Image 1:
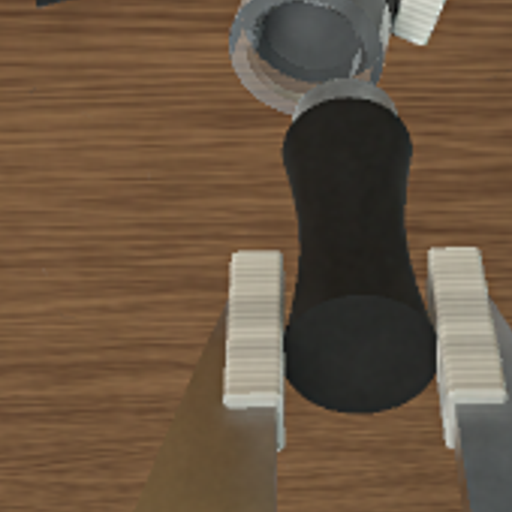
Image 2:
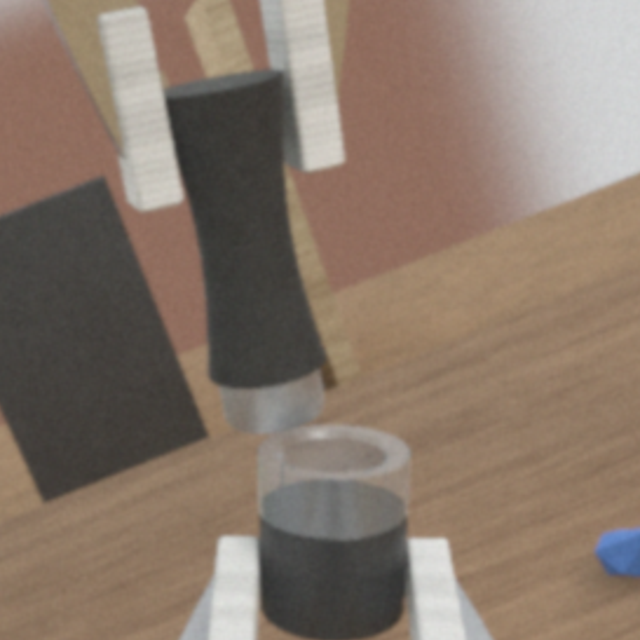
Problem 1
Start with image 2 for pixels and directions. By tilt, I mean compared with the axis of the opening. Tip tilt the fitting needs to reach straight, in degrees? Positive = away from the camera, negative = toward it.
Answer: -5°

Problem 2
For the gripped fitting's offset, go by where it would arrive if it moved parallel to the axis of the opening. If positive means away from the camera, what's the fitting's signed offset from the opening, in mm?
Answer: +5.7 mm

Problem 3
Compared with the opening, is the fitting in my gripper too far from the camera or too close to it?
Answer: It's too far from the camera.

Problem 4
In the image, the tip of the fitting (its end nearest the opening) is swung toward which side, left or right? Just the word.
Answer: right

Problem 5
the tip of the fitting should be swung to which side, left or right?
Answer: left

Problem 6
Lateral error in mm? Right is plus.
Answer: -8.2 mm

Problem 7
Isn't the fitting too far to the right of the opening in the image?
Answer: No

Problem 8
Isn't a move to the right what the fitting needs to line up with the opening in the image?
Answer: Yes
